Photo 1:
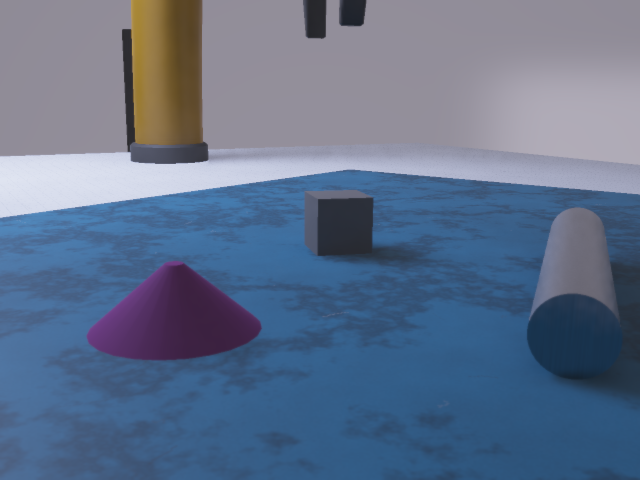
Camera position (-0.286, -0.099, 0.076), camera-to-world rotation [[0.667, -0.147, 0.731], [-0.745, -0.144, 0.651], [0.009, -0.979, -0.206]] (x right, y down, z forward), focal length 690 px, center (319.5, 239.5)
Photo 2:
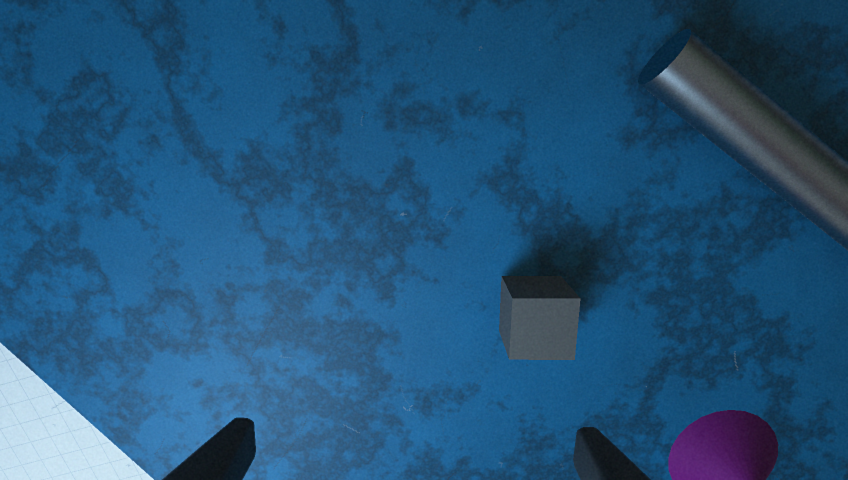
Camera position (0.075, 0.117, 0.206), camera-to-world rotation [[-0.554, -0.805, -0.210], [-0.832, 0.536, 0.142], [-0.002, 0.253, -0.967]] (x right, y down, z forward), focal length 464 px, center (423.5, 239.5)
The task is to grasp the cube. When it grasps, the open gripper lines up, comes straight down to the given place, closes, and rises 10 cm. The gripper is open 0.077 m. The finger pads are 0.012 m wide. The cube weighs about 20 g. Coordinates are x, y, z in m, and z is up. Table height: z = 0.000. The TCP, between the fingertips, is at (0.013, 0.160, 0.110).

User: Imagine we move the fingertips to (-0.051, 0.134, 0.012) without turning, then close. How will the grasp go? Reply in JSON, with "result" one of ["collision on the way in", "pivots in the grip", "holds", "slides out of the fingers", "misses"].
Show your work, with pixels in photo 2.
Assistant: Open fingertips: (459, 368) and (624, 373)
Their height above the table: 0.012 m
Way in: clear.
Between the pads: nothing. They close 0.008 m to the side of it.
Answer: {"result": "misses"}
